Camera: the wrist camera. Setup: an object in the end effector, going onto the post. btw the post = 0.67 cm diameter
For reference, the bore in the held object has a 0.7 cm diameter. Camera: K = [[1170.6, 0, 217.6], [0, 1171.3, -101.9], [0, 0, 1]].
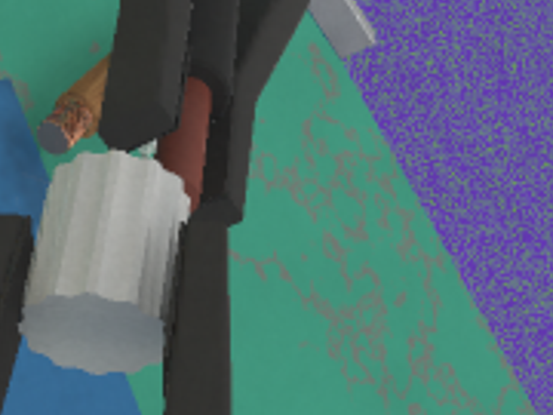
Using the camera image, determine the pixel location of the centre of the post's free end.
[173, 197]
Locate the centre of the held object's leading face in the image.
[119, 194]
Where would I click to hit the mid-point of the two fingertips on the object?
[107, 251]
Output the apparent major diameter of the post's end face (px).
52 px
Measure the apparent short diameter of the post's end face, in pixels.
41 px
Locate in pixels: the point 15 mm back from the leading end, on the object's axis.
[98, 308]
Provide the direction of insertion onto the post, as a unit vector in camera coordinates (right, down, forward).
[0.06, -0.44, 0.90]
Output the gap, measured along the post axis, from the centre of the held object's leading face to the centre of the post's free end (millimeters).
8 mm
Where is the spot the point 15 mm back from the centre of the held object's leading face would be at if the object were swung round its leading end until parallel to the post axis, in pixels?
[100, 286]
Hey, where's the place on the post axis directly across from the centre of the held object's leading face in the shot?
[167, 241]
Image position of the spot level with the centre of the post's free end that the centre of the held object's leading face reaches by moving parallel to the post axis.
[128, 151]
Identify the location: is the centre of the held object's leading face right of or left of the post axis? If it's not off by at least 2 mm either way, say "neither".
left
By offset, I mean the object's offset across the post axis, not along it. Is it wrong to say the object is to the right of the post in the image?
Yes
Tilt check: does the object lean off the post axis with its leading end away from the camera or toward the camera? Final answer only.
toward
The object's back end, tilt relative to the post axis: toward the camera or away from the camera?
away
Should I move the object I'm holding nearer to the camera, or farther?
I should move it farther.
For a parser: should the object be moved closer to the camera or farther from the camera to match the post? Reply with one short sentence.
It should be moved farther from the camera.
